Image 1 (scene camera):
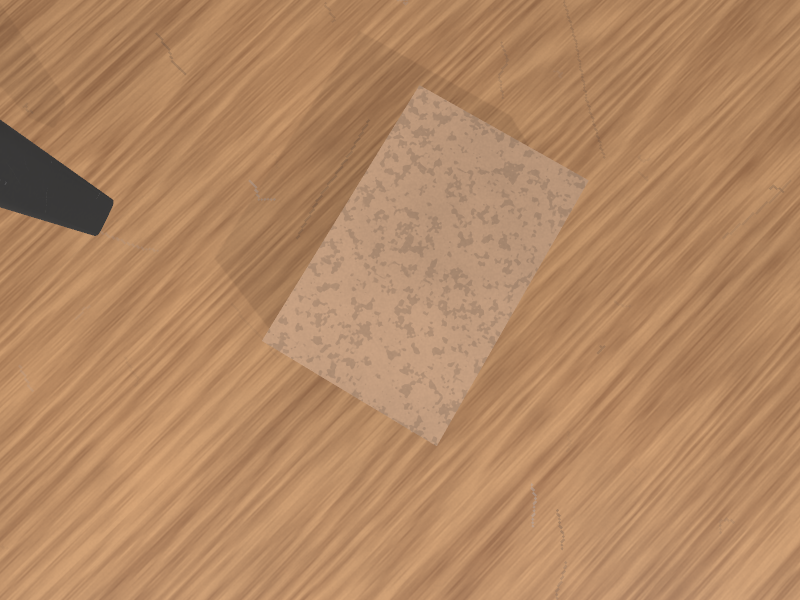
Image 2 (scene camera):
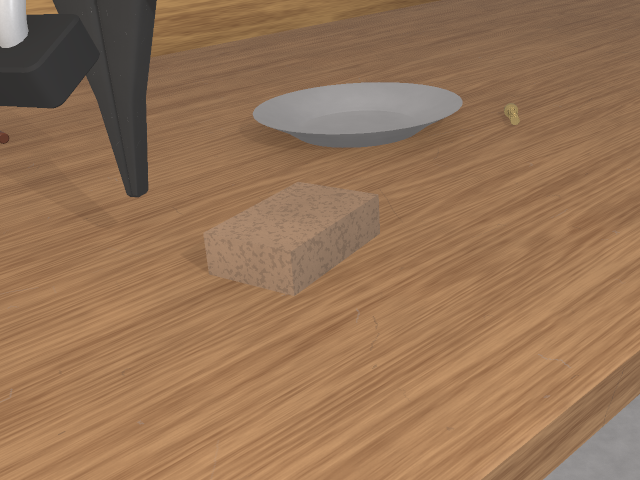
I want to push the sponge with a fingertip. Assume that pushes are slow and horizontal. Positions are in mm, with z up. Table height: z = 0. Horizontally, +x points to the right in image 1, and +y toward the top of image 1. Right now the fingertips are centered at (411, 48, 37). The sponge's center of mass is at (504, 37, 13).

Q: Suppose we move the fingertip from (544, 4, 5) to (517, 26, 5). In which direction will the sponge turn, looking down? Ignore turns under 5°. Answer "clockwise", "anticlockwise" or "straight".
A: straight
